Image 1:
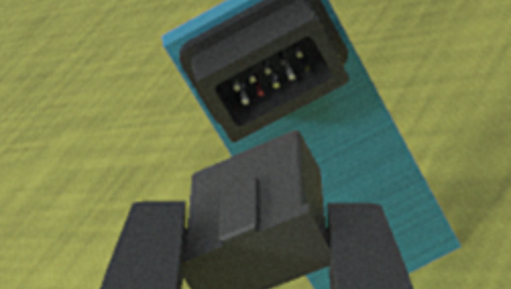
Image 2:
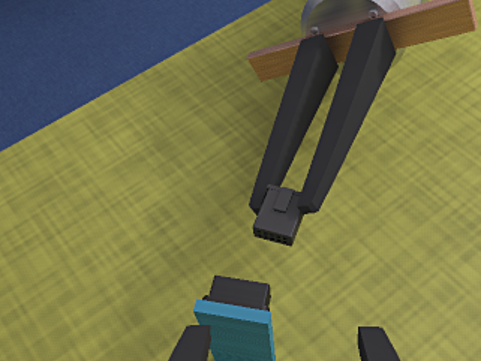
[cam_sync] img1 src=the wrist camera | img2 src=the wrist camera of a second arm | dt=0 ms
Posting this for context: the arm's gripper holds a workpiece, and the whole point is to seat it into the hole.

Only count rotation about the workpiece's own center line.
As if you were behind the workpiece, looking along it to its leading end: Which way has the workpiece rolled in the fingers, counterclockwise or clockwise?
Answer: counterclockwise

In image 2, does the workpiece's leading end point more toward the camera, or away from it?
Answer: toward

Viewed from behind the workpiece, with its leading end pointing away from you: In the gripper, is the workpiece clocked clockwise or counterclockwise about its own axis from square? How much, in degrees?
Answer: 27° counterclockwise

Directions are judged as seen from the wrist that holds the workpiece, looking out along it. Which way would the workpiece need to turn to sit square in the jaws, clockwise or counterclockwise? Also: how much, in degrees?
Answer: 27° clockwise
